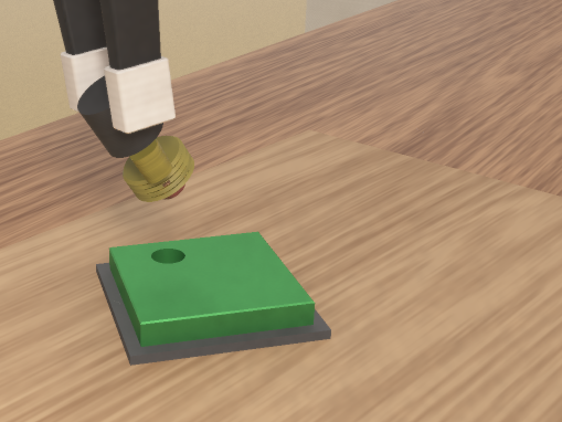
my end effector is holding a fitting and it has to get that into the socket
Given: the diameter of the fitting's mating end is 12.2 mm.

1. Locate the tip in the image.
[172, 188]
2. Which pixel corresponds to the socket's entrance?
[168, 255]
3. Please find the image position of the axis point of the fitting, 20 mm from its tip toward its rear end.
[144, 148]
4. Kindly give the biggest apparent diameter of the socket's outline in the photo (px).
34 px
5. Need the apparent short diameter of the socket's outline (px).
15 px
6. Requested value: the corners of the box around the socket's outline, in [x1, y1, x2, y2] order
[151, 248, 185, 263]
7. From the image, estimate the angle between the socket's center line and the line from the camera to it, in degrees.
63.7 degrees
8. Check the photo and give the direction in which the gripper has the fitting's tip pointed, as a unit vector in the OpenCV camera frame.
[0.49, 0.67, 0.56]
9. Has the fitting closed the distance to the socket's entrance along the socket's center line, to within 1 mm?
no
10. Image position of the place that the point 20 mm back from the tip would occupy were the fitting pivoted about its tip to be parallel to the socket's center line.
[172, 134]
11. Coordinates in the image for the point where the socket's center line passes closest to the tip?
[167, 187]
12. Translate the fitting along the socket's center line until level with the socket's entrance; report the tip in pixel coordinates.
[172, 257]
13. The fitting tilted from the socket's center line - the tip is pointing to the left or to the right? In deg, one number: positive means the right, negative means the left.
+28.1
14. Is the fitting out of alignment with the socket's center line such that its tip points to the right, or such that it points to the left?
right
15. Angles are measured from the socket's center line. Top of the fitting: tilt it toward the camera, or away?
Away
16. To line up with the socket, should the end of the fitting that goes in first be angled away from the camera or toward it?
toward
